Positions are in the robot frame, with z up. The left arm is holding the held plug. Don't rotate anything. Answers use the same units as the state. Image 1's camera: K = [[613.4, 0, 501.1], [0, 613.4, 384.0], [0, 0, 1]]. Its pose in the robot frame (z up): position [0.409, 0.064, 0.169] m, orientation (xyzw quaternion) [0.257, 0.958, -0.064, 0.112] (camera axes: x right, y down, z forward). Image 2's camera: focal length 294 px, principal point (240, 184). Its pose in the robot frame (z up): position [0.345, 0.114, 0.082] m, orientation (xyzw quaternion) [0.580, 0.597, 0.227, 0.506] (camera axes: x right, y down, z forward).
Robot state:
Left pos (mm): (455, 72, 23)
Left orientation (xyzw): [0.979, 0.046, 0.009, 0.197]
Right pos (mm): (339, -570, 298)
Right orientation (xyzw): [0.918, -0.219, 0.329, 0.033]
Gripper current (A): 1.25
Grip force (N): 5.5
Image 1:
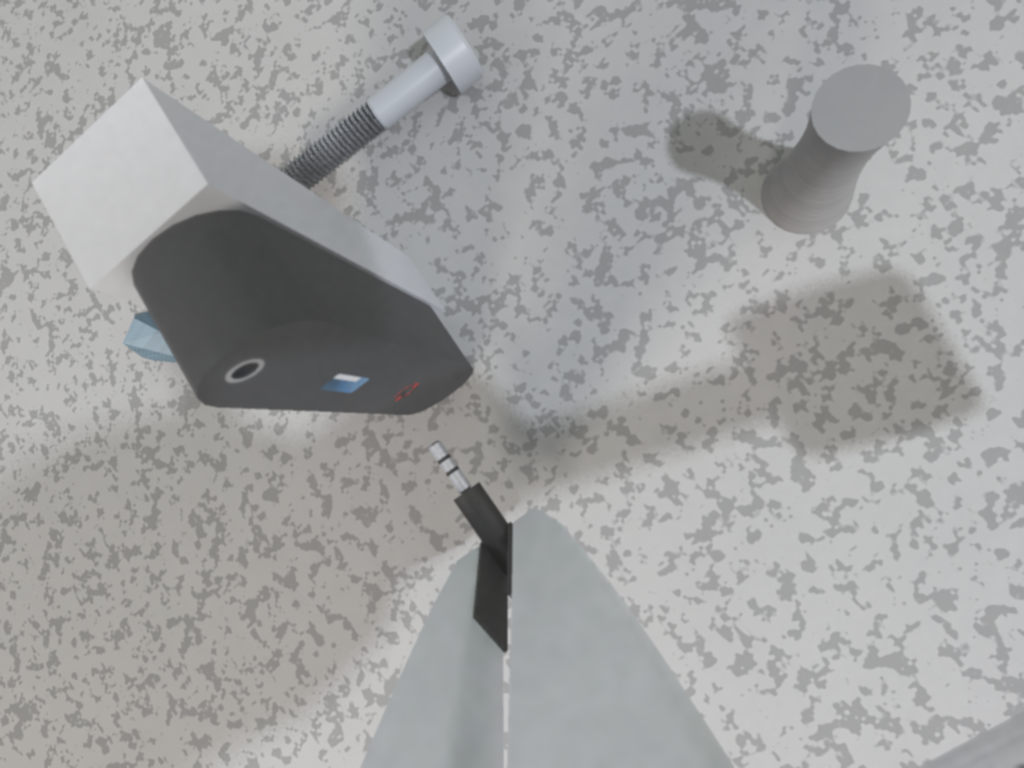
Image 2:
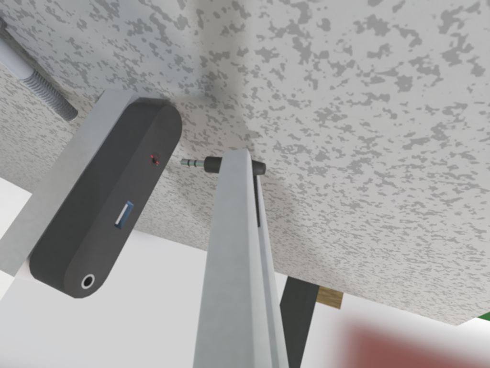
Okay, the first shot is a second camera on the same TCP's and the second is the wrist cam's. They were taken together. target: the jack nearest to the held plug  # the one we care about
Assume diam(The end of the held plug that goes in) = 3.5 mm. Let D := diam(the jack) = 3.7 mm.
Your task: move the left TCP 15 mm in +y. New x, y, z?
(455, 87, 23)

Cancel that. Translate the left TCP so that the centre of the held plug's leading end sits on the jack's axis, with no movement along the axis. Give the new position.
(453, 72, 25)
